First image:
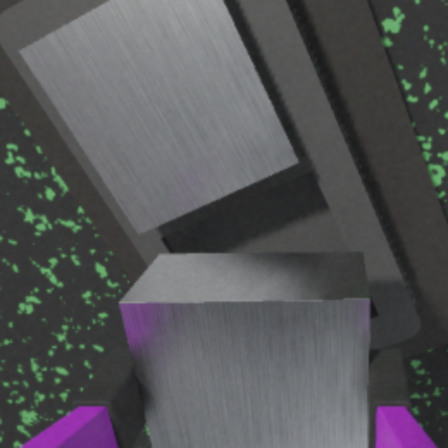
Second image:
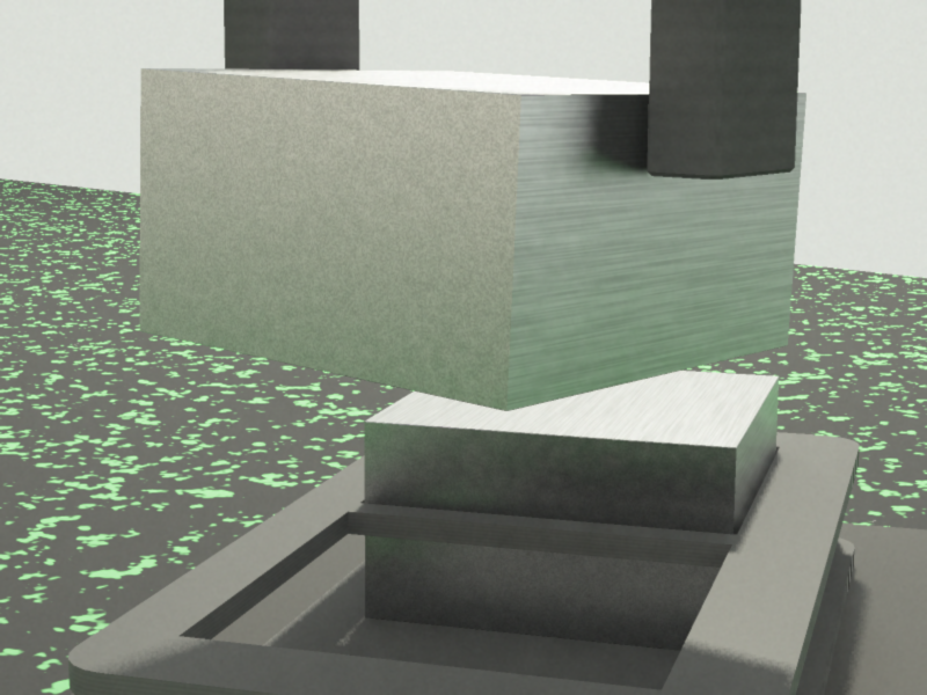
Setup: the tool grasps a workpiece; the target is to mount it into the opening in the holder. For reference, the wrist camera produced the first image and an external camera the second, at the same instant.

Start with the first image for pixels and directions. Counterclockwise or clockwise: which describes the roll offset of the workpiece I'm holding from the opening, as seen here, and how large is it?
Clockwise, 23°.
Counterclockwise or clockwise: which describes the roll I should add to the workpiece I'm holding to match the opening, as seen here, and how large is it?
Counterclockwise, 23°.
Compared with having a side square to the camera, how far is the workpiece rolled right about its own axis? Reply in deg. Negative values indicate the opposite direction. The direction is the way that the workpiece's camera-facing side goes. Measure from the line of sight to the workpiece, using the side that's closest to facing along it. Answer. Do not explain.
-15
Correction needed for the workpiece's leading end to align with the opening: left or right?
Left
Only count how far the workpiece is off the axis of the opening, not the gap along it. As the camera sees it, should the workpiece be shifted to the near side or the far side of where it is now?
the near side
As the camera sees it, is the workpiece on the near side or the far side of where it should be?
the far side
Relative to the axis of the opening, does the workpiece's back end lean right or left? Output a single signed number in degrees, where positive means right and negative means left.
2
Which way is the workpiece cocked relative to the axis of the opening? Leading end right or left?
Left
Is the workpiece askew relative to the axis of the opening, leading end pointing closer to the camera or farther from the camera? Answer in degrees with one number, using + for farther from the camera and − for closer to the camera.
1
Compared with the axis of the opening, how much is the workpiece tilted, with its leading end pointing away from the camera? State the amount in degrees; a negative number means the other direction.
1
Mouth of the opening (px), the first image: (274, 278)
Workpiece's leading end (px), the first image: (269, 340)
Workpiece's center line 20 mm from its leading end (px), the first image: (261, 376)
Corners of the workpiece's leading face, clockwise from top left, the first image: (160, 253), (363, 251), (361, 413), (189, 416)
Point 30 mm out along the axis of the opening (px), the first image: (261, 317)
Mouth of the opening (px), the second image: (479, 586)
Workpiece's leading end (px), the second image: (469, 338)
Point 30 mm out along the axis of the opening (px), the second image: (481, 365)
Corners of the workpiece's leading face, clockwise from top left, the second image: (139, 331), (443, 288), (787, 345), (506, 411)
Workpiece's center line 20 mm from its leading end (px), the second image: (475, 180)
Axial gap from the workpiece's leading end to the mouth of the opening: 35 mm
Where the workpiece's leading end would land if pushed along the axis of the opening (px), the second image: (467, 601)
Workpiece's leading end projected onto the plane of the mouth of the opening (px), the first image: (282, 293)
